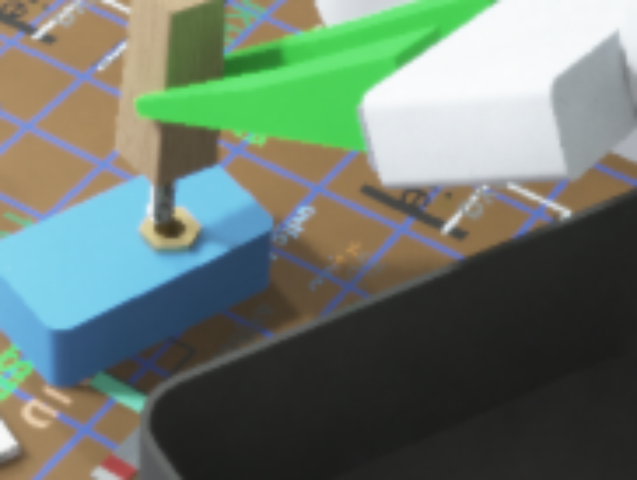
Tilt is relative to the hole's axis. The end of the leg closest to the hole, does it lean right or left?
It leans left.
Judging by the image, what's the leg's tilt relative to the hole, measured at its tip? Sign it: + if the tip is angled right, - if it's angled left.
-3°
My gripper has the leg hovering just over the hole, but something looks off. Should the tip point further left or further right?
Further right.
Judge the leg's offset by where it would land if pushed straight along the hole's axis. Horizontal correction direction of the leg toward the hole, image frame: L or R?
R
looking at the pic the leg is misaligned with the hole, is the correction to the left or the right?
to the right
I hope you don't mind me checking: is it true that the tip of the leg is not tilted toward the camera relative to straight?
No
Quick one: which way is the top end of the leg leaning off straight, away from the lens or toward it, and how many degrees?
Away from the lens, 6°
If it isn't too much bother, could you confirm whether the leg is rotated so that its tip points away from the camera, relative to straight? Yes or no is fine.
No
